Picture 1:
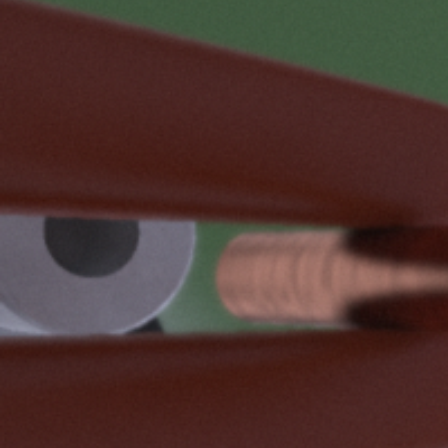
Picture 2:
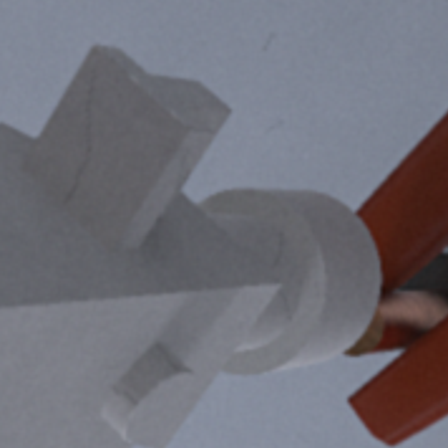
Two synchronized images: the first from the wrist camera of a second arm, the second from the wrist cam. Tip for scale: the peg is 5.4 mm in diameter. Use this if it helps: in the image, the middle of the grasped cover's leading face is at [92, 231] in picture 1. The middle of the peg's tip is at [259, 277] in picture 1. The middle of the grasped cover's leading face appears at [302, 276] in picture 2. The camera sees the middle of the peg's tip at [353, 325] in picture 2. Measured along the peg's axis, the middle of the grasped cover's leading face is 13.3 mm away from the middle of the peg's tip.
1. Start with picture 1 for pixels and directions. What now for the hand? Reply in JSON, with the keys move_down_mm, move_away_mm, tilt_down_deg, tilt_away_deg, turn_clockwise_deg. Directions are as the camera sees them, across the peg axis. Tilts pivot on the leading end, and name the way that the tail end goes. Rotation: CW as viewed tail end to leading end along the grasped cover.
{"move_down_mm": 2.8, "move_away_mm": 3.3, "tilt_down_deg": 1, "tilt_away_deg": -4, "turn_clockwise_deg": 0}

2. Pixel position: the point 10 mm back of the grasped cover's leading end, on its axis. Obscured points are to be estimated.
[33, 232]

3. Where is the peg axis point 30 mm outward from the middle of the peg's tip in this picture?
[29, 274]

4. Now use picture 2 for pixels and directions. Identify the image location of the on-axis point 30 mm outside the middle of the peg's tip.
[192, 340]

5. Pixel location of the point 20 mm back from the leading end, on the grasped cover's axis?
[165, 288]

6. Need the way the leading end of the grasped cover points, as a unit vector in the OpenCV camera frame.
[0.57, -0.05, 0.82]

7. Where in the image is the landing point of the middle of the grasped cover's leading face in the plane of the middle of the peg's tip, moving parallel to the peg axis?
[363, 275]

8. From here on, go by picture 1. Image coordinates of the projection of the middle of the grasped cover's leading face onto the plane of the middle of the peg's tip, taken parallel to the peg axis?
[205, 227]

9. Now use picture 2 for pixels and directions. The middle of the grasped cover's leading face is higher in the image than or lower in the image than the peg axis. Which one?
higher
